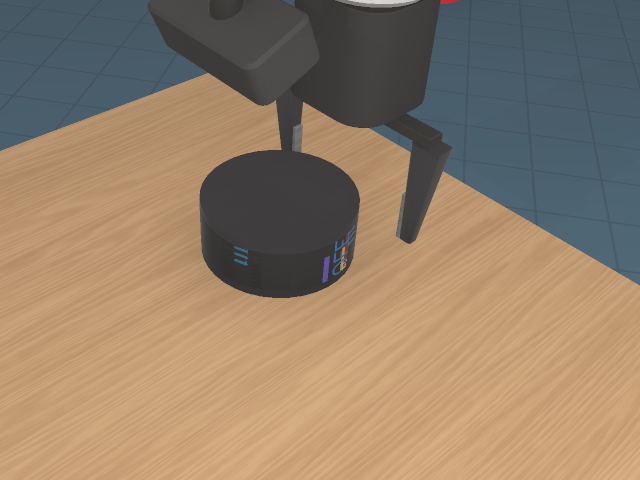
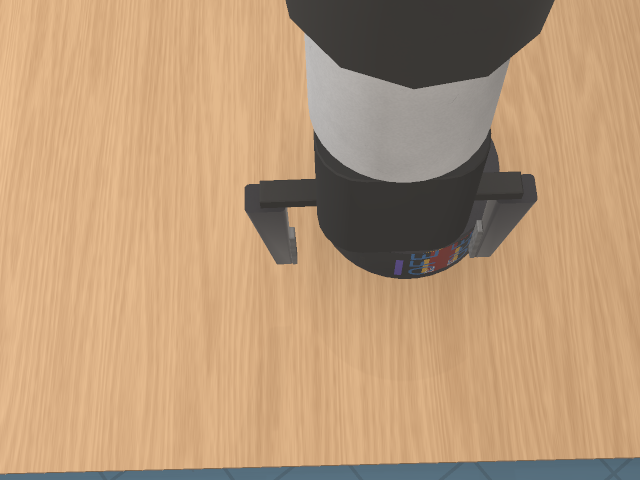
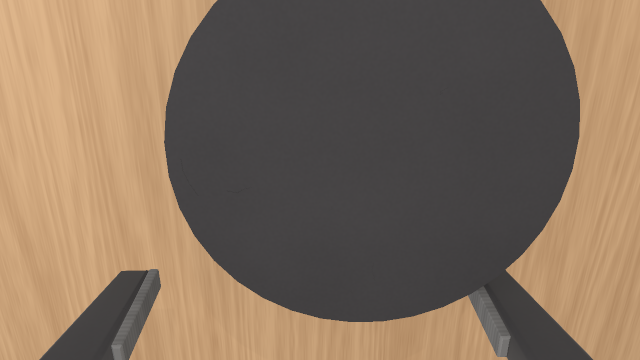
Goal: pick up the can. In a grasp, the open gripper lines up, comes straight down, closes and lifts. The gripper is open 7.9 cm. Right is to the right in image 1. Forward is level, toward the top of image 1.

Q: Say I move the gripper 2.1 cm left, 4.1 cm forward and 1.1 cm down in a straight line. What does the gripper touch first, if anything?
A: Nothing
